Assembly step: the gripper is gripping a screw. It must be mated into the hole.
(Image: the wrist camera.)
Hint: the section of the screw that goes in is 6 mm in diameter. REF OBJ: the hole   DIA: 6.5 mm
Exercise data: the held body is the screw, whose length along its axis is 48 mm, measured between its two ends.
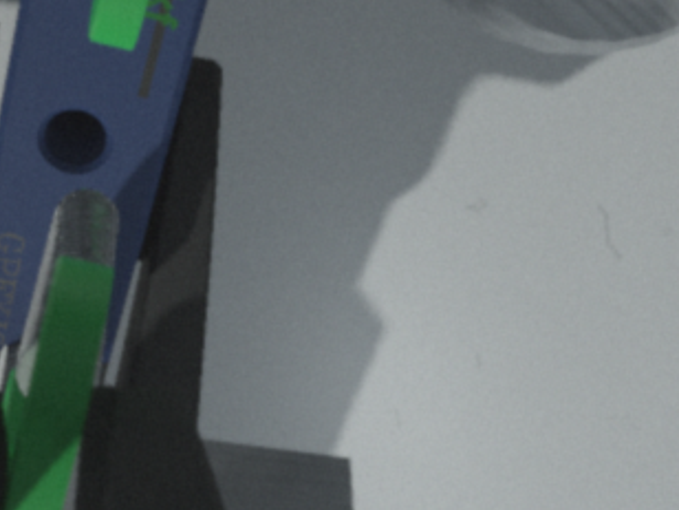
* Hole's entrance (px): (75, 140)
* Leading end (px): (86, 217)
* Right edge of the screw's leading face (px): (118, 221)
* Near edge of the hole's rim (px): (78, 112)
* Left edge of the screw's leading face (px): (55, 213)
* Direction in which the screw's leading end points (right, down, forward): [-0.07, -0.42, 0.90]
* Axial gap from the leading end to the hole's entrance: 16.9 mm
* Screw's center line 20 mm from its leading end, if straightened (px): (75, 343)
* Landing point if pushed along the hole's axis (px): (94, 134)
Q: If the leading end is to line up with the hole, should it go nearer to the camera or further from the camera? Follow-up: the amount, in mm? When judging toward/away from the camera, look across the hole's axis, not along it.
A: 1.0 mm further
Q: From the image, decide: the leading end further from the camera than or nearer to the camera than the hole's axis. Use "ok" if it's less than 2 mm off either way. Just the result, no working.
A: ok
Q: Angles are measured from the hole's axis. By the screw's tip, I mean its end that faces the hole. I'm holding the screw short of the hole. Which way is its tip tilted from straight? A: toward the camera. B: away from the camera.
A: B
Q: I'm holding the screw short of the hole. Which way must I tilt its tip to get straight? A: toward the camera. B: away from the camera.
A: A
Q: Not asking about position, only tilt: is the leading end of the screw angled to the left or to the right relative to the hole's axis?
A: Right
